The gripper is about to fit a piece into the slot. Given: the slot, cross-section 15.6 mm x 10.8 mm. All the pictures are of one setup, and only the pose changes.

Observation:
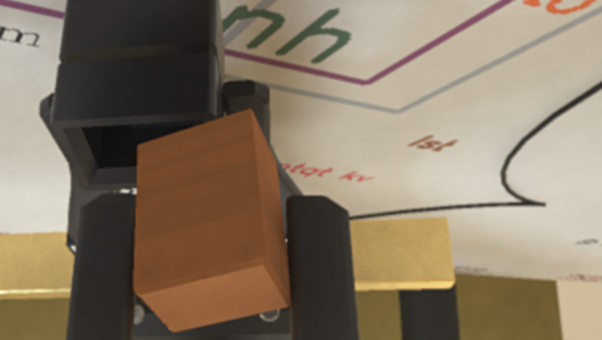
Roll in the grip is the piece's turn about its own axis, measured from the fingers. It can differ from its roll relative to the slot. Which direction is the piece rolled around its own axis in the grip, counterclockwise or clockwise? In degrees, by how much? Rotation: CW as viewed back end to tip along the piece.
Counterclockwise, 22°
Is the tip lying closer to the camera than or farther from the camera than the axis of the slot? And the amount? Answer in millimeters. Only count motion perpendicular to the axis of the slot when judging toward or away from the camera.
Closer, 10 mm
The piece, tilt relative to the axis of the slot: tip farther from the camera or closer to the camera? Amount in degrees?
Farther, 9°
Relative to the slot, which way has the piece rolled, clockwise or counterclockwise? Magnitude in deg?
Counterclockwise, 16°
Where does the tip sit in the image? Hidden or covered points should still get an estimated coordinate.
x=208, y=150
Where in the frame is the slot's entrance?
x=142, y=155
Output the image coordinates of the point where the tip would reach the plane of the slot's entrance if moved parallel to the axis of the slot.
x=208, y=114

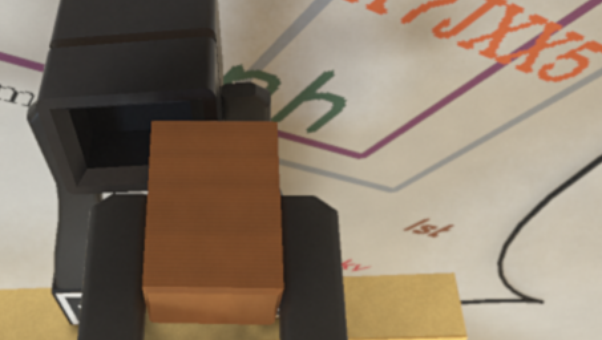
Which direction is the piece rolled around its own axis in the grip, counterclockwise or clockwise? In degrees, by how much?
0°
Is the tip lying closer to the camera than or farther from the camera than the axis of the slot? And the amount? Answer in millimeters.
Closer, 4 mm
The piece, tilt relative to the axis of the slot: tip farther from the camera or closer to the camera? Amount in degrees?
Closer, 10°
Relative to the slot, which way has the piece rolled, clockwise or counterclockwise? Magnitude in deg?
Clockwise, 5°
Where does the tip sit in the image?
x=213, y=143
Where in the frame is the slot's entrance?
x=134, y=146
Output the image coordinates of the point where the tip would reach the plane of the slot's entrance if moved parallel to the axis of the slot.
x=213, y=126
